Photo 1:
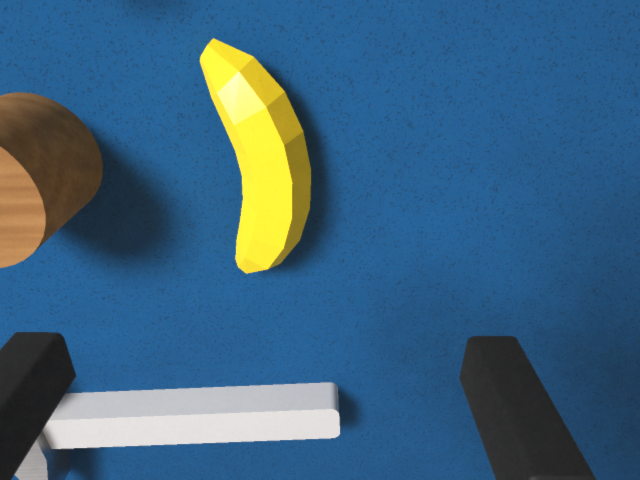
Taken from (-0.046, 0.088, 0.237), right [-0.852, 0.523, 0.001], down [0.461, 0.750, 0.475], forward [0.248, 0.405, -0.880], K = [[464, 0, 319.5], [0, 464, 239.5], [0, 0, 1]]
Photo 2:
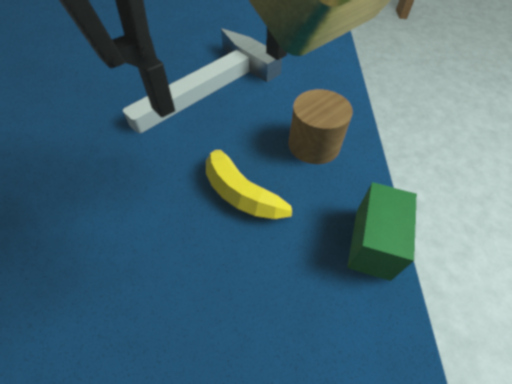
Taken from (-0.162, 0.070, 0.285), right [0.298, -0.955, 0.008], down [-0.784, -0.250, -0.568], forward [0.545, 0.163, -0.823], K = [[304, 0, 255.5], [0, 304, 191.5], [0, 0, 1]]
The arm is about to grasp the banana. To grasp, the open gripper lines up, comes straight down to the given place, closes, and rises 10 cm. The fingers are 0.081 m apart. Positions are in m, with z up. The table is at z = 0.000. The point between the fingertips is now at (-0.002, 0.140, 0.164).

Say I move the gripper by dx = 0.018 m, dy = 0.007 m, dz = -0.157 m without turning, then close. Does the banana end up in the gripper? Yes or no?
Yes
